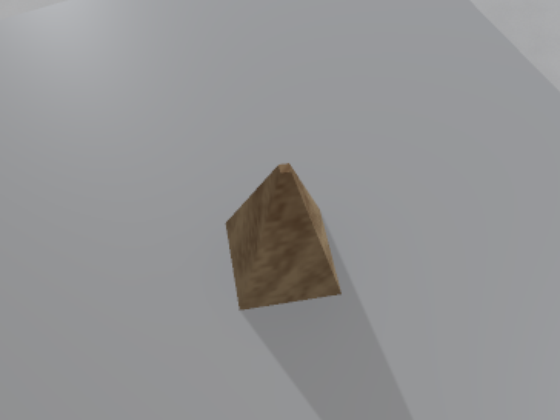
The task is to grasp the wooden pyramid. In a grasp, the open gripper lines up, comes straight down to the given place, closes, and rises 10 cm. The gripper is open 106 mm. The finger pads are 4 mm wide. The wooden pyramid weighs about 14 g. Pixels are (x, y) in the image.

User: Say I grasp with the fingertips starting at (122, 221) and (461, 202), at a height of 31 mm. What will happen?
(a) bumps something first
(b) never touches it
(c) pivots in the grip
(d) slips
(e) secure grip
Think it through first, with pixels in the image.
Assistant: Way in: clear.
The fingers overlap it by 21 mm from their tips.
Width at the pads: 16 mm
Once gripped, the pads press on it about 20° from head-on.
Weight: about 14 g
Center of mass: (282, 237), 1 mm horizontally from the middle of where it's gripped
The pads can hold that.
Answer: e
